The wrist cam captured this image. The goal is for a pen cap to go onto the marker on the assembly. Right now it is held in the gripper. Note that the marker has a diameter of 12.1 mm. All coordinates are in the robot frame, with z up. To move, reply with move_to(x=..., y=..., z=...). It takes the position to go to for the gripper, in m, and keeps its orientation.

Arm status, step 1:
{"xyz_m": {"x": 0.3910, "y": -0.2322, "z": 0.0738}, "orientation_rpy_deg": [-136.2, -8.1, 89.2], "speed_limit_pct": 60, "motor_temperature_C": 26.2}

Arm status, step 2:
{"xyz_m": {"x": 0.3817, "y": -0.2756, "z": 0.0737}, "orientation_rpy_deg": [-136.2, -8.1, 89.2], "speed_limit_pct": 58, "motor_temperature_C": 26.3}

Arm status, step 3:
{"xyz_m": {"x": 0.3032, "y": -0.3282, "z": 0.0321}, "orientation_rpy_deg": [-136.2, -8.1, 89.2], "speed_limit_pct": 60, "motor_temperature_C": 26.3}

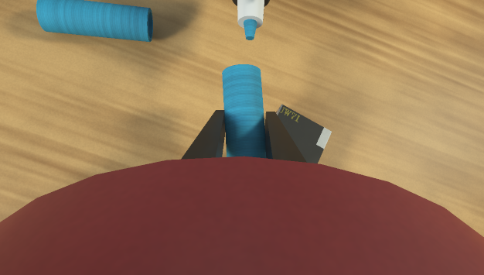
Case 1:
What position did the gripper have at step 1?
{"x": 0.3910, "y": -0.2322, "z": 0.0738}

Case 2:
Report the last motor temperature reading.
26.3 C

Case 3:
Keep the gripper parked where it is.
move_to(x=0.3032, y=-0.3282, z=0.0321)
